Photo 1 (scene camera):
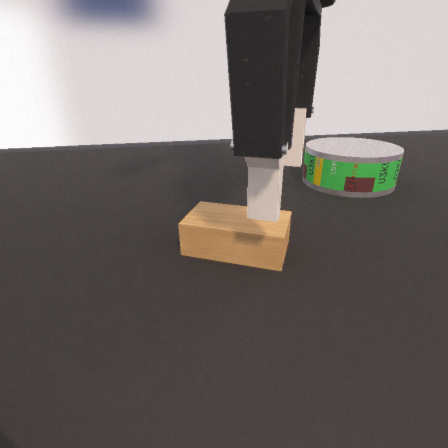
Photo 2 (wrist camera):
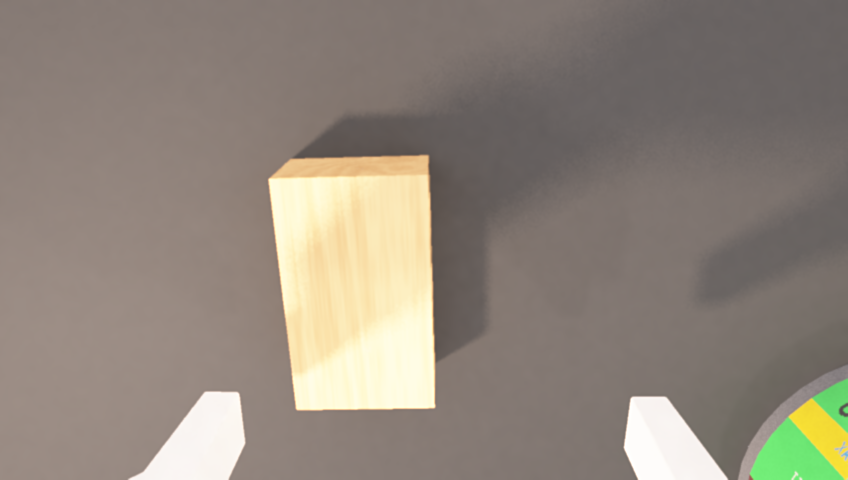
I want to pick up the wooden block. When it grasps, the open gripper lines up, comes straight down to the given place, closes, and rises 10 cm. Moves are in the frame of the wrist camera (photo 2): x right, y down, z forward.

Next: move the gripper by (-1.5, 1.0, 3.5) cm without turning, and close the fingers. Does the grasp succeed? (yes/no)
no

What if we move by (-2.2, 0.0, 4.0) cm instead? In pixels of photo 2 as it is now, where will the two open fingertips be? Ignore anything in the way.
(208, 378) and (505, 381)

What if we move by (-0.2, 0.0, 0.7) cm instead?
(242, 409) and (608, 414)

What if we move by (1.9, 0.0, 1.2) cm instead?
(336, 404) and (690, 408)

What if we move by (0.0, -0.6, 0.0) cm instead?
(241, 390) and (627, 394)

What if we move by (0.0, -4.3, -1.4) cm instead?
(221, 225) and (651, 228)
